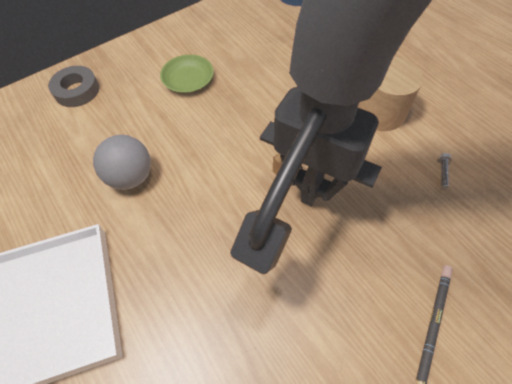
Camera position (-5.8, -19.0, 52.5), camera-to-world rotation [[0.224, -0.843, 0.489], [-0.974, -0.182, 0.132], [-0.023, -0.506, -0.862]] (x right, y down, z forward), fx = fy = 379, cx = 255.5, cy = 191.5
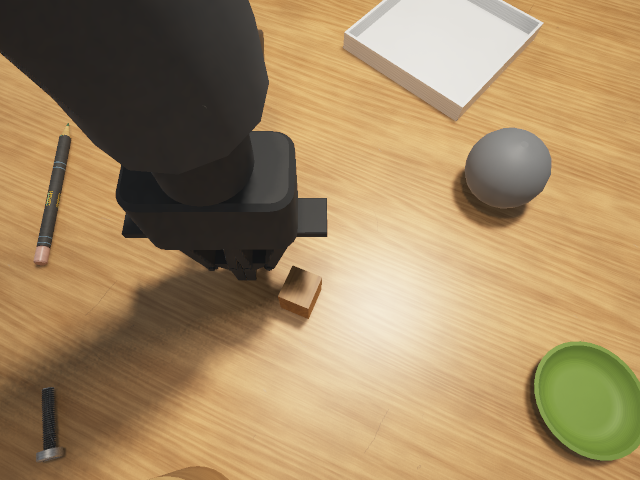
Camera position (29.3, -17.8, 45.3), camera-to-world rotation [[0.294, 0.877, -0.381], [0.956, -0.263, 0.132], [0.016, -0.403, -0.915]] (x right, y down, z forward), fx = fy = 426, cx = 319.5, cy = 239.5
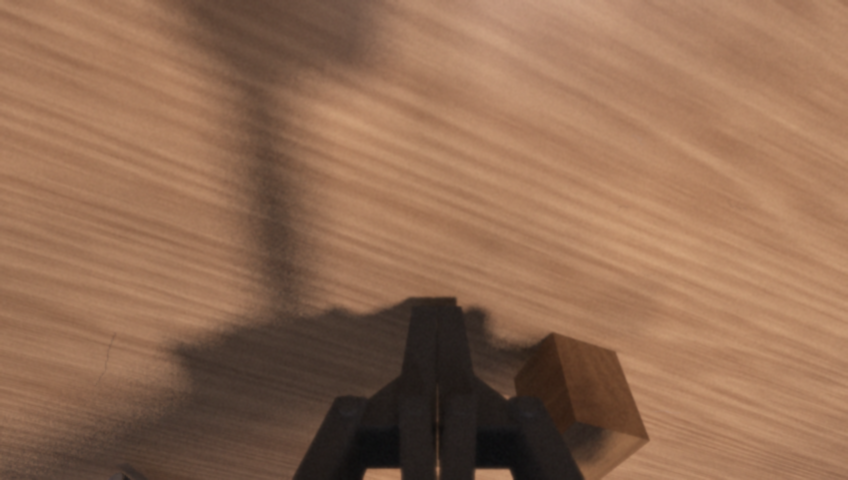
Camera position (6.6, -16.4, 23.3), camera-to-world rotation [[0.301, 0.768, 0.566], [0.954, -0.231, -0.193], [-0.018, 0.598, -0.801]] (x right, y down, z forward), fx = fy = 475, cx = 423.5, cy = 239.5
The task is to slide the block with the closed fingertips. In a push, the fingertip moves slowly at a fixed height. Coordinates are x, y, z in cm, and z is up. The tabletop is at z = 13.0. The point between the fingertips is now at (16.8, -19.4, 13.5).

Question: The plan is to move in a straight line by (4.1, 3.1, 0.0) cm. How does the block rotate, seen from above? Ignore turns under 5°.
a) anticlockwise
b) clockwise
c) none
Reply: a
